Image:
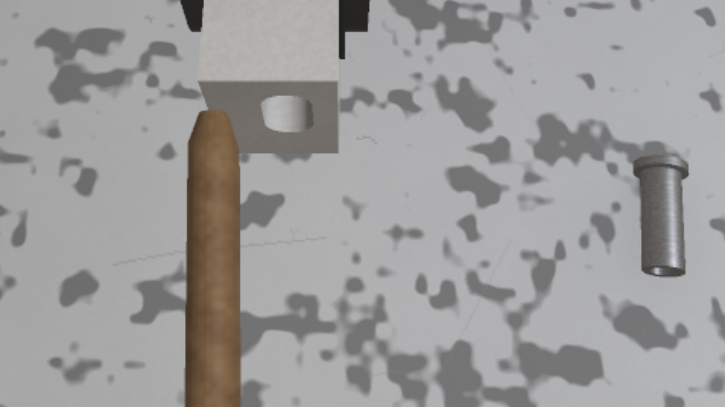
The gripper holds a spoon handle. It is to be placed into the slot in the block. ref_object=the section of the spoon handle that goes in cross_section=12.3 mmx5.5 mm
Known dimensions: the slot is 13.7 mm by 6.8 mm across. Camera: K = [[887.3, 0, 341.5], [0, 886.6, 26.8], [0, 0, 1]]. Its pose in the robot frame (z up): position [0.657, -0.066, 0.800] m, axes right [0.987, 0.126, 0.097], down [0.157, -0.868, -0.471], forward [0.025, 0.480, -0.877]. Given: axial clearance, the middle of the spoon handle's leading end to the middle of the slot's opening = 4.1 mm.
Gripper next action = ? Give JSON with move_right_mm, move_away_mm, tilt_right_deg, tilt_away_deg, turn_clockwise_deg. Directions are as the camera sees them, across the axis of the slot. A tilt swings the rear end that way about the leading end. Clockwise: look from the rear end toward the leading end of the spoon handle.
{"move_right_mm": 9.5, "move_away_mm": 9.2, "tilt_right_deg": -3, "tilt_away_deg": -10, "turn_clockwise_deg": 0}
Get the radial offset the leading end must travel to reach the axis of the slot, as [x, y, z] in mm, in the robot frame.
[9.3, 1.4, -9.3]
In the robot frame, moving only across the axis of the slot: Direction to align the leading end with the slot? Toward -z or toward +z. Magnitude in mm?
-z, 9.3 mm
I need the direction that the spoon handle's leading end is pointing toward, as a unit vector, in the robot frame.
[-0.18, 0.96, 0.20]
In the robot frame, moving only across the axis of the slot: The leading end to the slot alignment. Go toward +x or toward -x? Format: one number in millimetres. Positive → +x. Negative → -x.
+9.3
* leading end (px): x=214, y=115
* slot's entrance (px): x=287, y=114
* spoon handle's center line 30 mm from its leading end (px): x=213, y=373
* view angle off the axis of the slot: 69 deg
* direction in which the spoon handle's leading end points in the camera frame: [-0.04, -0.96, 0.28]
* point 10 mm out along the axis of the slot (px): x=285, y=185
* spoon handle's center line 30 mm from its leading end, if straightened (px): x=196, y=373
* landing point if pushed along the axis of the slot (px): x=216, y=85
